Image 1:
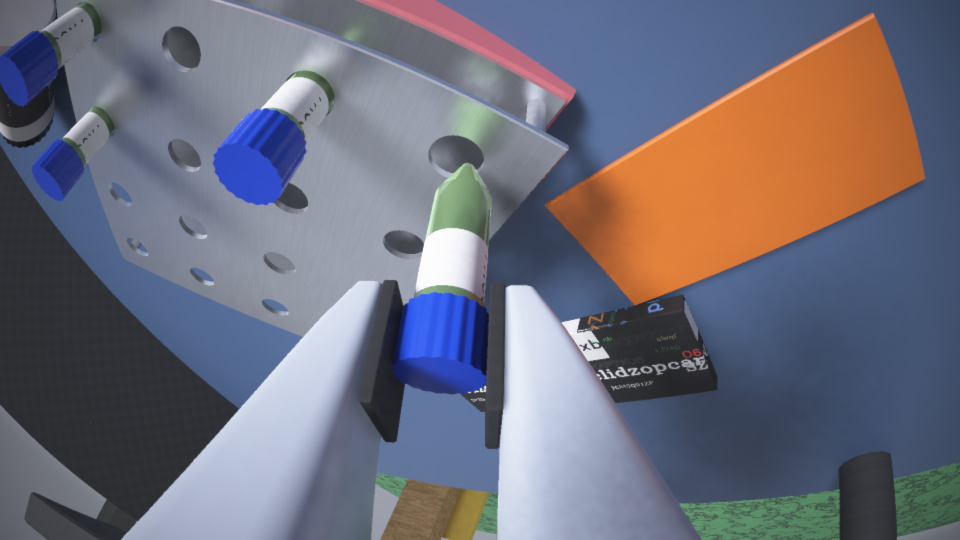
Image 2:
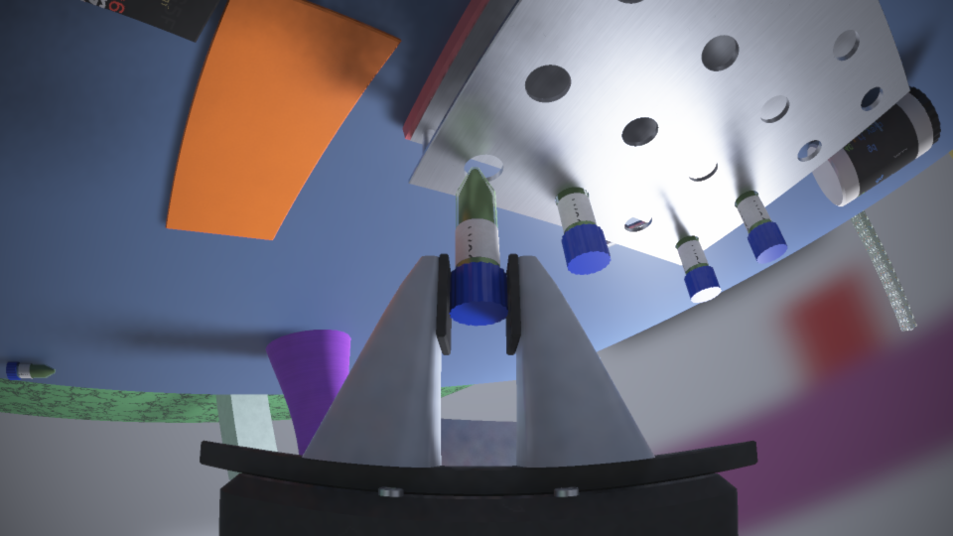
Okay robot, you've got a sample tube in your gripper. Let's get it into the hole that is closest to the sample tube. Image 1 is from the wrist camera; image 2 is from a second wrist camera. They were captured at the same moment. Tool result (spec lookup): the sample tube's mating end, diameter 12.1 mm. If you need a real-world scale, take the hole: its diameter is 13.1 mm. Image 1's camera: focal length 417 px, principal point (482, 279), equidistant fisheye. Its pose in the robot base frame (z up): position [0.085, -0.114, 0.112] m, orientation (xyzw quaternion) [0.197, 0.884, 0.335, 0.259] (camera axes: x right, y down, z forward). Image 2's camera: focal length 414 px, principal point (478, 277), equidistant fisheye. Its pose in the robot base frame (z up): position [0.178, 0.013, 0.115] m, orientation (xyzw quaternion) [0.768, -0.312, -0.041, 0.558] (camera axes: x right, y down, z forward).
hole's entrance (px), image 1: (455, 158)
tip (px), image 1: (468, 168)
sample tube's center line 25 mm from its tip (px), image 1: (455, 251)
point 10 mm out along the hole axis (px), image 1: (448, 186)
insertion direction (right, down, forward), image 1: [0.12, -0.80, 0.58]
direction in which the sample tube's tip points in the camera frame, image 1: [0.07, -0.81, 0.59]
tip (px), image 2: (474, 169)
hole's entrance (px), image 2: (483, 168)
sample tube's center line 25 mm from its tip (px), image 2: (476, 232)
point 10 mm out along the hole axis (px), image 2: (486, 191)
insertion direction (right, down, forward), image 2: [-0.08, -0.87, 0.49]
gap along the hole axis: 2 mm
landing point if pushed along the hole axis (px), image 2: (474, 166)
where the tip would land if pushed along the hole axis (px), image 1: (469, 164)
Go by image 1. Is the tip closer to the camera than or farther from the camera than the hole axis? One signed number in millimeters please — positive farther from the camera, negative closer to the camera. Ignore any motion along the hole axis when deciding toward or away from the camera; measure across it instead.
1
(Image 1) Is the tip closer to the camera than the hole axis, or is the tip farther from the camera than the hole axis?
farther
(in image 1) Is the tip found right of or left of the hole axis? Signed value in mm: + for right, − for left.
3
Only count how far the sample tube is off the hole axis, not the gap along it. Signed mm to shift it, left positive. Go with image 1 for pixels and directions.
3 mm
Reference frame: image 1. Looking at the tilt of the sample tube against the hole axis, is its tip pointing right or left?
left
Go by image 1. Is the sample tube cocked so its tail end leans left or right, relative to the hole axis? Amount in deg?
3 degrees right
